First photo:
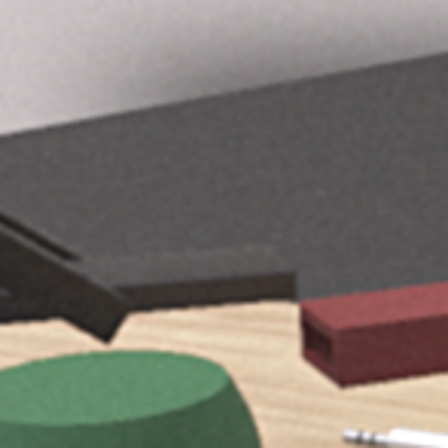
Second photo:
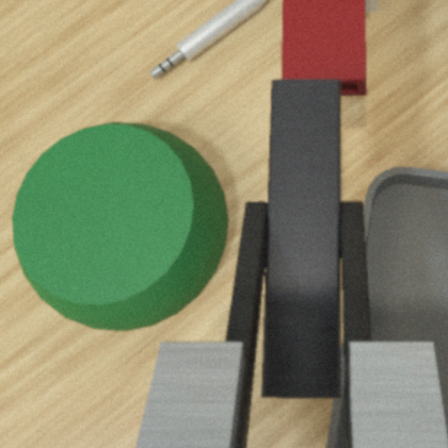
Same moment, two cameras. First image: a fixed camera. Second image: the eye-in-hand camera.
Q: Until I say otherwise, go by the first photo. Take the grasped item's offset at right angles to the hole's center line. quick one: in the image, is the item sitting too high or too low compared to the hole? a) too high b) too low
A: a
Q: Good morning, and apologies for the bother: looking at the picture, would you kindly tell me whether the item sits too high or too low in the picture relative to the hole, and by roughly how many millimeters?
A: Too high, by 14.7 mm
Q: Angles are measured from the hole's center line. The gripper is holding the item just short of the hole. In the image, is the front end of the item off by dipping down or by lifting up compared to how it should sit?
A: down
